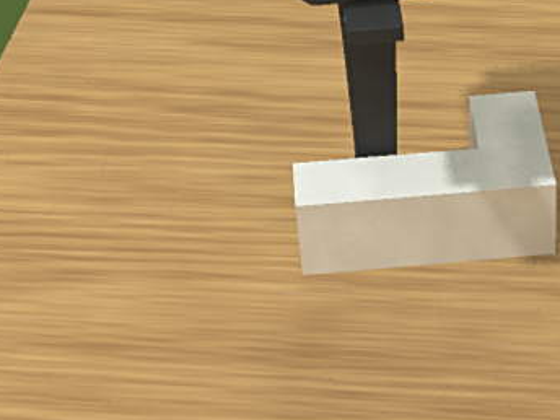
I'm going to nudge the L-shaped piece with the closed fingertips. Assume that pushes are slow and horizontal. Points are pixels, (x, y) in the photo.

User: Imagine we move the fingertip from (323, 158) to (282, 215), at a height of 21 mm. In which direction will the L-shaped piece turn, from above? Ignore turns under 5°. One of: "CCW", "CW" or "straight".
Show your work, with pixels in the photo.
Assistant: In the photo, it goes mostly down.
The center of mass is at (447, 193). Projected to the push's height, it's at (446, 182).
The push's line passes left of the center of mass.
Pushing down, left of the center of mass, turns it counterclockwise.
Answer: CCW
